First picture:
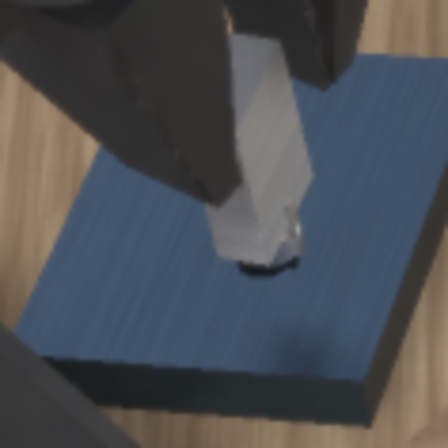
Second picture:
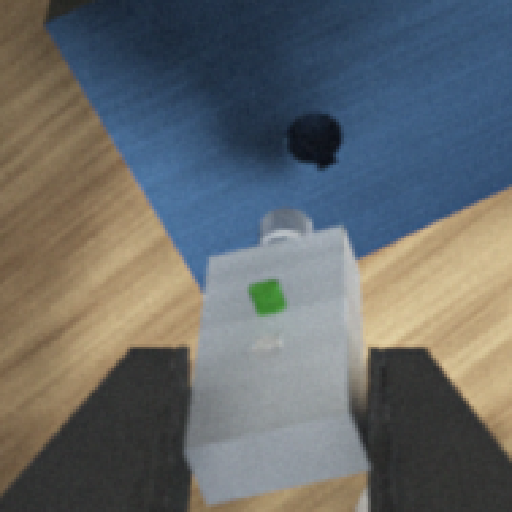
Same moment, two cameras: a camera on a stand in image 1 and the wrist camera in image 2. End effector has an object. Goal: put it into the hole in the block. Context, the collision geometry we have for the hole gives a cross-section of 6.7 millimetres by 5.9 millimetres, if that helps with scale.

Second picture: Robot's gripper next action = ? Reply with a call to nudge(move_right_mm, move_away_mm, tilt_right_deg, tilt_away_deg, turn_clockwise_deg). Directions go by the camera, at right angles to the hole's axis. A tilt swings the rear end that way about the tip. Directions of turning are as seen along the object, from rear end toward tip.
nudge(4.6, -4.7, 9, -2, -7)
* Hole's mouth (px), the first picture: [264, 260]
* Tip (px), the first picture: [274, 248]
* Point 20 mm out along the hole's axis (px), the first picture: [238, 111]
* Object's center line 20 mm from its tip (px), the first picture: [240, 118]
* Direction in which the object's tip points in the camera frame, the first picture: [0.11, 0.66, 0.75]
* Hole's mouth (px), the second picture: [313, 138]
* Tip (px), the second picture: [286, 228]
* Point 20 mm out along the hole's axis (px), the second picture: [347, 267]
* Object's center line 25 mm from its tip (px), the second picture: [277, 456]
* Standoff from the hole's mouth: 6.5 mm
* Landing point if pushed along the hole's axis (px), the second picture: [278, 188]
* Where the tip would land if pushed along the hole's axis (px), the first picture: [282, 296]
